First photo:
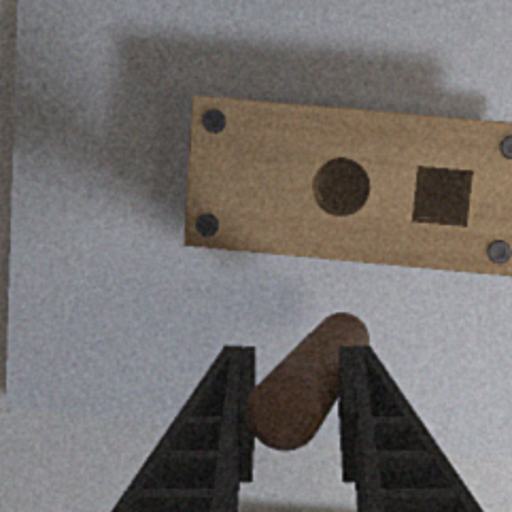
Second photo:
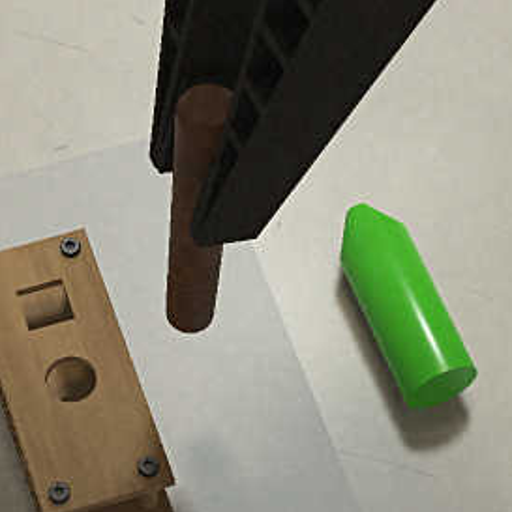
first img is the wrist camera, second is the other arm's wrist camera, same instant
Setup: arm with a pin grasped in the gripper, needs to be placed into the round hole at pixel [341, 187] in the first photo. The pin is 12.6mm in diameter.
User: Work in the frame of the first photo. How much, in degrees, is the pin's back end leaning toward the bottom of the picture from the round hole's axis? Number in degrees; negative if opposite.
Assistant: -1.2
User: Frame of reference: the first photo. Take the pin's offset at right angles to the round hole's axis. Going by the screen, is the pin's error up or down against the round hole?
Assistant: The error is down on the screen.
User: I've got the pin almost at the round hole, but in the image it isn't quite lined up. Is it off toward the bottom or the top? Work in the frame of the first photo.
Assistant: bottom
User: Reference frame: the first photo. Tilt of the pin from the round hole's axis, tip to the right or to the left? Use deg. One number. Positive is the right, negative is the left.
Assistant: +4.7
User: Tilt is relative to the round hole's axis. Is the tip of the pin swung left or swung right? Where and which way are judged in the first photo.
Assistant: It's swung right.
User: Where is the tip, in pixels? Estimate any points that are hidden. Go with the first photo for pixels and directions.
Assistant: [343, 338]
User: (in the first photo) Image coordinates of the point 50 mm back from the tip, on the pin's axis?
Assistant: [312, 376]
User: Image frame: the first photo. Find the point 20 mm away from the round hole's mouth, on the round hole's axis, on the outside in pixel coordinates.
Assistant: [337, 191]
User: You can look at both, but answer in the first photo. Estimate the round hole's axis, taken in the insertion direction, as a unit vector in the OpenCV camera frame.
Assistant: [0.07, -0.22, 0.97]
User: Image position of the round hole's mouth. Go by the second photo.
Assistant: [71, 379]
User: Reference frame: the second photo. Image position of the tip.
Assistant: [189, 314]
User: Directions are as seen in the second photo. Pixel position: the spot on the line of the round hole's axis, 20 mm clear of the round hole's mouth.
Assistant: [66, 338]
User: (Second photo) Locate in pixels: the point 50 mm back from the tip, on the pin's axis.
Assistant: [199, 206]
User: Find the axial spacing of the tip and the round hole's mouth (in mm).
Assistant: 8.4 mm
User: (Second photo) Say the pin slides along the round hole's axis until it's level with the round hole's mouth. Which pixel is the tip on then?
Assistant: [188, 331]
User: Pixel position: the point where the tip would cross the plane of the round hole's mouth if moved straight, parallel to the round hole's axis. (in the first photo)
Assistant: [344, 332]
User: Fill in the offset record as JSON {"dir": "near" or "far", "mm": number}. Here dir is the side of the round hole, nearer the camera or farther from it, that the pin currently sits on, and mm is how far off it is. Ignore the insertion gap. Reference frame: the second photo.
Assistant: {"dir": "far", "mm": 13.2}
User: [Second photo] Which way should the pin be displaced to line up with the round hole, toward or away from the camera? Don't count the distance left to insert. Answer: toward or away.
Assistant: toward
